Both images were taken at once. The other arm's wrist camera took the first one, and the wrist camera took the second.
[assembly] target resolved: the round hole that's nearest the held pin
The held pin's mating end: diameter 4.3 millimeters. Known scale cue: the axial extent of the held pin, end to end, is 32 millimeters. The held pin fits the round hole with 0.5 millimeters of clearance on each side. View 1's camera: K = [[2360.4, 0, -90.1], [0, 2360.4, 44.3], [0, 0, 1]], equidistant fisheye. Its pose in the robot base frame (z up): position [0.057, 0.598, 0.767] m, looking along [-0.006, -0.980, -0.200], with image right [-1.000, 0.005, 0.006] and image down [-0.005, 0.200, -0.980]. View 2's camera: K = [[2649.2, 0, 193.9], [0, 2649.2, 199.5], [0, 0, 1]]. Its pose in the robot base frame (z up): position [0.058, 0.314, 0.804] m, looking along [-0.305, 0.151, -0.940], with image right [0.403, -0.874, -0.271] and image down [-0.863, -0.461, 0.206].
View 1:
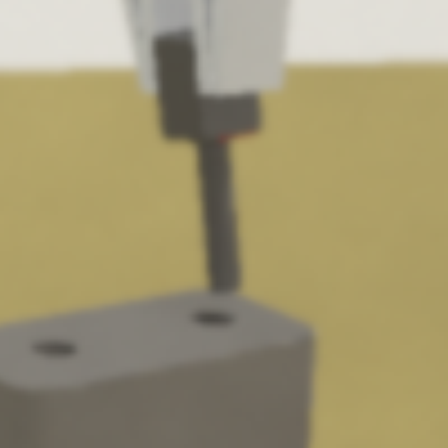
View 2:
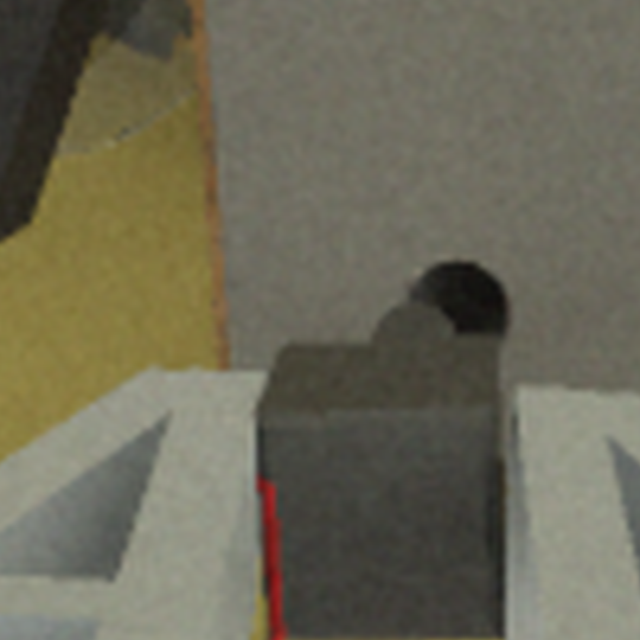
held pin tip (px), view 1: (225, 289)
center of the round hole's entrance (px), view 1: (213, 317)
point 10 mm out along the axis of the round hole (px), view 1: (216, 240)
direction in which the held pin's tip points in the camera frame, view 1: [0.11, 0.99, 0.09]
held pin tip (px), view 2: (414, 345)
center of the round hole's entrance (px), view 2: (456, 313)
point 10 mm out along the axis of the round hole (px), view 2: (418, 365)
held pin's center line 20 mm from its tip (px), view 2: (394, 447)
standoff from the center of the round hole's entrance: 4.0 mm
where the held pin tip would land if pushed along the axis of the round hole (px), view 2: (430, 324)
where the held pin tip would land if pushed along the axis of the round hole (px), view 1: (224, 319)
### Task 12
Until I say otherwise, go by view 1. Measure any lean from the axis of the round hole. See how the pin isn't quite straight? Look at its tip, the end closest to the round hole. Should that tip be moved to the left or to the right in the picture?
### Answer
Left
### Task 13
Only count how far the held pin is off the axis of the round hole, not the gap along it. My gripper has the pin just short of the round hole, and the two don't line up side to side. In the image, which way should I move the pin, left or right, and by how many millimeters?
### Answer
Left, 1.3 mm
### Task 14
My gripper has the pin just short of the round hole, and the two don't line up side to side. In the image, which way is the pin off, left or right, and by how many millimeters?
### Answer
Right, 1.3 mm
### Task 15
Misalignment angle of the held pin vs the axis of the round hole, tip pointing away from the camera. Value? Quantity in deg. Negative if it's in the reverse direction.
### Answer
-6
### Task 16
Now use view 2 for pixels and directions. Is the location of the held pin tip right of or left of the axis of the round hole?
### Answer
left
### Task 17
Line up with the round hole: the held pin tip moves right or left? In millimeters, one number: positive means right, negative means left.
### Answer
1.3
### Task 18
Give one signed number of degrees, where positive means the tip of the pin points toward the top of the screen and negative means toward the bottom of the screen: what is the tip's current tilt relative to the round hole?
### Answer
-3
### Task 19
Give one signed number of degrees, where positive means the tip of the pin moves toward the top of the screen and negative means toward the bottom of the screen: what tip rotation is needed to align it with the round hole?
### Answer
3
